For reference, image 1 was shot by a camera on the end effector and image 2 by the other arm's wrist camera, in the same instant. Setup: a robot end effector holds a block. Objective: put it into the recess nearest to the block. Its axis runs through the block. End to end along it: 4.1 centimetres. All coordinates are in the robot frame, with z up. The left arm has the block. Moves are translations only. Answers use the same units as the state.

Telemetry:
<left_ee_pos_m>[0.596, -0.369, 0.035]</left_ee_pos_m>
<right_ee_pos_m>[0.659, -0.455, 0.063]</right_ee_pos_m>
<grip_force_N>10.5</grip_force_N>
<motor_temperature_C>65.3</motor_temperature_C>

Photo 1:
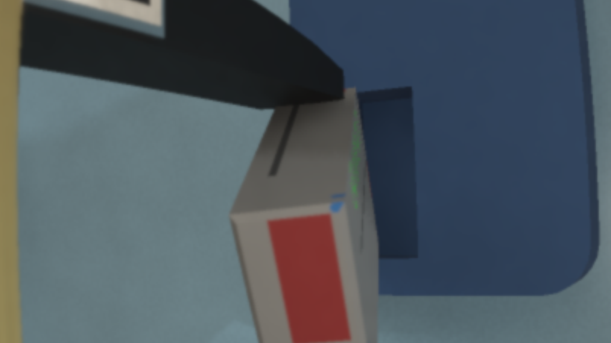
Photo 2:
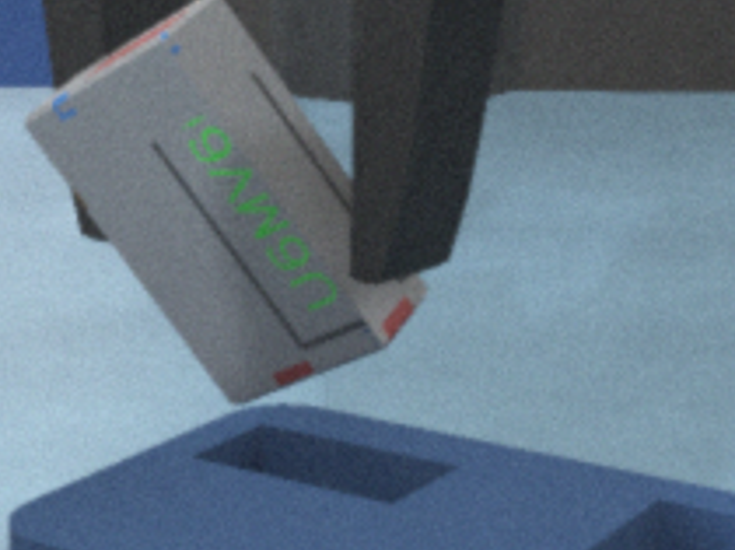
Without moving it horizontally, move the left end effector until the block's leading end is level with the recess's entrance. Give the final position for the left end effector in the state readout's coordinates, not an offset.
[0.596, -0.369, 0.023]
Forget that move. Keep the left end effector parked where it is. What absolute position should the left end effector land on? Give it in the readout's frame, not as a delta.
[0.596, -0.369, 0.035]
